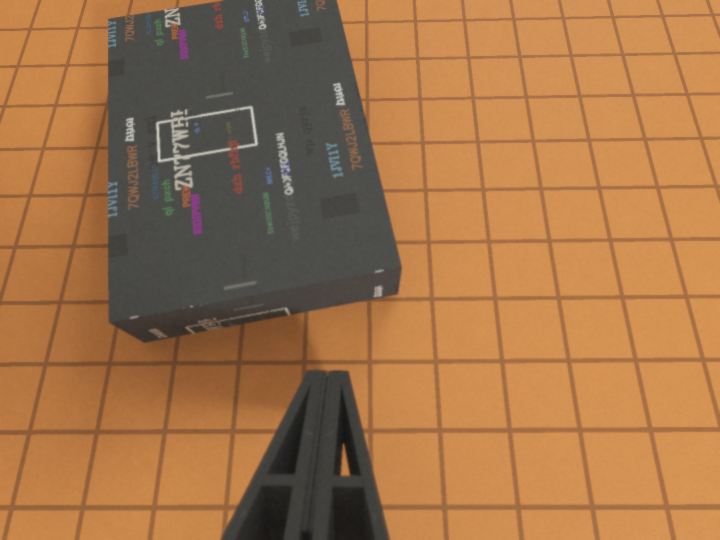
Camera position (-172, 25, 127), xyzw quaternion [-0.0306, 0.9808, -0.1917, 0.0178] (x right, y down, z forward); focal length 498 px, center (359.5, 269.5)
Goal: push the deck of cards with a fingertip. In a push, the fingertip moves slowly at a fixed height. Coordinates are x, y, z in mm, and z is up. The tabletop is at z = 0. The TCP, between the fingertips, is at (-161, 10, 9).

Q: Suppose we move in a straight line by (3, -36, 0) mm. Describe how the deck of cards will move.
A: It slides, and turns counterclockwise by about 5° (seen from above).

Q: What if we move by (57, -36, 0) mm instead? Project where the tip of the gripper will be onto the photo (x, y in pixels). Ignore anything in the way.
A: (125, 245)

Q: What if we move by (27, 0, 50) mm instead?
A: (109, 338)
